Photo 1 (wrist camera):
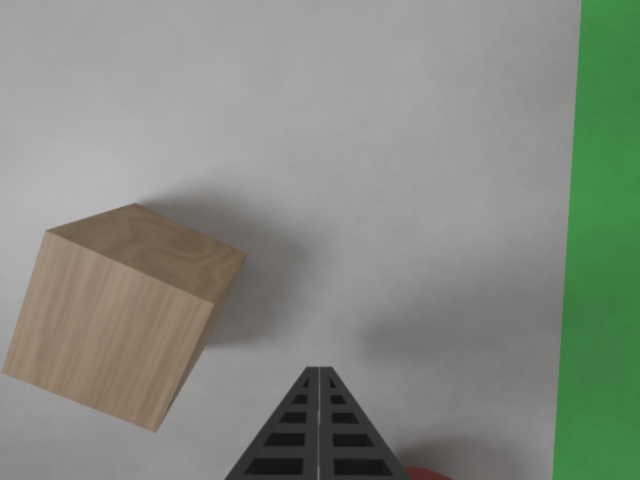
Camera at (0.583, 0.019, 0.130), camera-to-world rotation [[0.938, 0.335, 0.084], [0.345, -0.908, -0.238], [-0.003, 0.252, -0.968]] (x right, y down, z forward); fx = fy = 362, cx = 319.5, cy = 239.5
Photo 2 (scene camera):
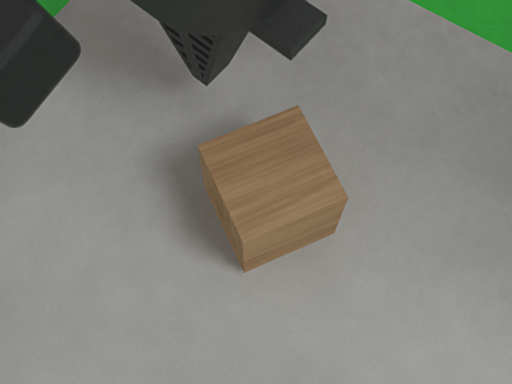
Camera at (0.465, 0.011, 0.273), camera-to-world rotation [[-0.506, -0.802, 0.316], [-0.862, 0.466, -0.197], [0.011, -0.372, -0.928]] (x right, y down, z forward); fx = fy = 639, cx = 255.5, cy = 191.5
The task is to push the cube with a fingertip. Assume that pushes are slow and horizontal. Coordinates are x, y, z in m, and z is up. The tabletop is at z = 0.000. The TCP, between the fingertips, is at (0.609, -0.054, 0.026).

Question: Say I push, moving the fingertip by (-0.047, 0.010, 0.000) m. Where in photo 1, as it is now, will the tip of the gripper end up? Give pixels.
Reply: (189, 316)

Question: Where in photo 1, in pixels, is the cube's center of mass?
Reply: (144, 304)

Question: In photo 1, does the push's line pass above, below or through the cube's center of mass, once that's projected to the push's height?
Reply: Above it

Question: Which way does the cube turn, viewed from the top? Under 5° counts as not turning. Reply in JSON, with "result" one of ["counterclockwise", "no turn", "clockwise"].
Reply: {"result": "counterclockwise"}

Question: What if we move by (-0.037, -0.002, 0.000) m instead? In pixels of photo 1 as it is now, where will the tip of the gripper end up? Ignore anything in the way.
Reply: (209, 358)
